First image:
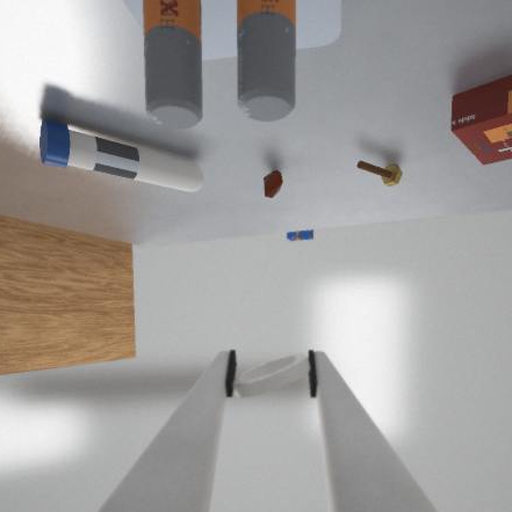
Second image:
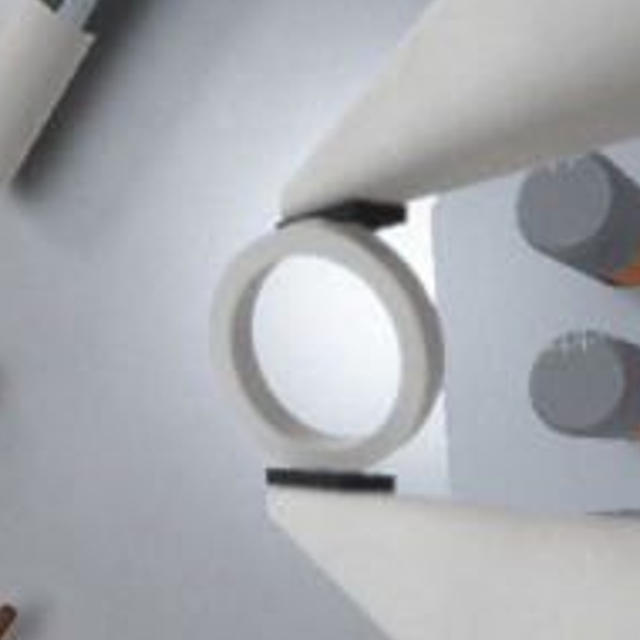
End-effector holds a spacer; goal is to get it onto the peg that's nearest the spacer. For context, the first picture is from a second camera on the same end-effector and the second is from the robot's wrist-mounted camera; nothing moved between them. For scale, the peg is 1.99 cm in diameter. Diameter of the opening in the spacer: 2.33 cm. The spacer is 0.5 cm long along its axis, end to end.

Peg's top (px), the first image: [266, 109]
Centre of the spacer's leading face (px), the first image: [268, 368]
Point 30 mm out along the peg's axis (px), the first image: [266, 199]
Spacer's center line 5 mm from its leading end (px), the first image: [273, 380]
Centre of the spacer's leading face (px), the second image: [332, 344]
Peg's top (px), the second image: [578, 383]
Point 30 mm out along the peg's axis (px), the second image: [526, 373]
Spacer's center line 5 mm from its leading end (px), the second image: [311, 356]
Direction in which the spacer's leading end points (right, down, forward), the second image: [0.57, -0.42, 0.70]
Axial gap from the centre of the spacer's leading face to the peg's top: 90.1 mm
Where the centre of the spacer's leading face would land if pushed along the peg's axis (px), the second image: [554, 385]
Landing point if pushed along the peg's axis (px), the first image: [267, 116]

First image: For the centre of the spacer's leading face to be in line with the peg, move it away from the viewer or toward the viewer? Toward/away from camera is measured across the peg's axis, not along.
Toward

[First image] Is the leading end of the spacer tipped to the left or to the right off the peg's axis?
Left

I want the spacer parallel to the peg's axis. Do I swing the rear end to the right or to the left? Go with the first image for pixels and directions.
Left

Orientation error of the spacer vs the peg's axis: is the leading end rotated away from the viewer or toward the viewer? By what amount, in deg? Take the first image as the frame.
Toward, 3.6°

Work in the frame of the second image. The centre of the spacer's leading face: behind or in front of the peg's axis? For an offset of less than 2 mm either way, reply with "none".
Behind
